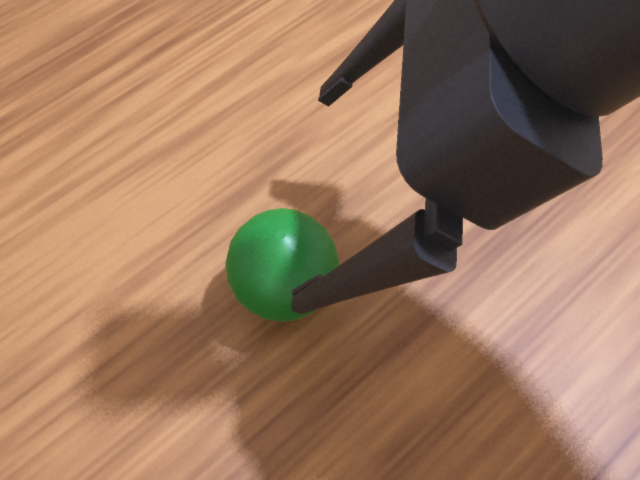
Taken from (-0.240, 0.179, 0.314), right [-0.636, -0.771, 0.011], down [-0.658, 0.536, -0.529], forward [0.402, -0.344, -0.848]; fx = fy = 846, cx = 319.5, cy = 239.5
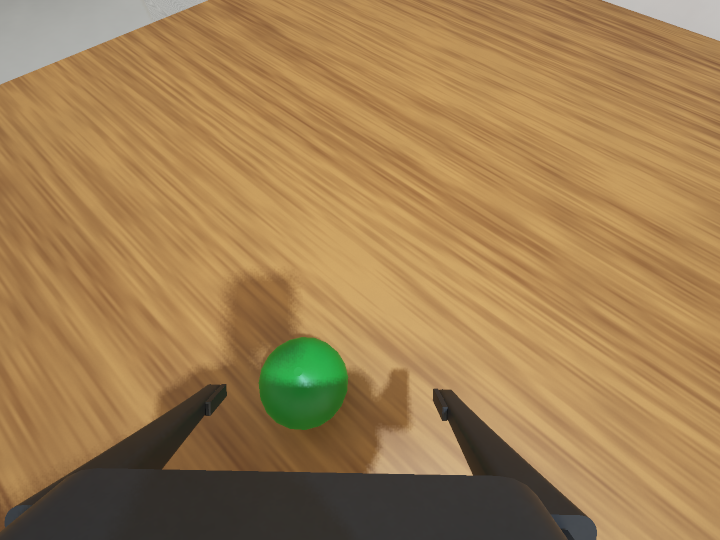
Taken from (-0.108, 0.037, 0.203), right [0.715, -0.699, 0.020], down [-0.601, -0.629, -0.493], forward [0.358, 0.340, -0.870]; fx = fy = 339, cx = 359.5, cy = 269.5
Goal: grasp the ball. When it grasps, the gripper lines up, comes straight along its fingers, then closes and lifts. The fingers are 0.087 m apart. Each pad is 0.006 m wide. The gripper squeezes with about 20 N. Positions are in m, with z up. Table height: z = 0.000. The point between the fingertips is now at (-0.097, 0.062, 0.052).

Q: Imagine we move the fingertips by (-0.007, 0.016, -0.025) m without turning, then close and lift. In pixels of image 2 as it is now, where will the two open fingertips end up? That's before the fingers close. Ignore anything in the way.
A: (213, 385) and (388, 388)

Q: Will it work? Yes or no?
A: Yes
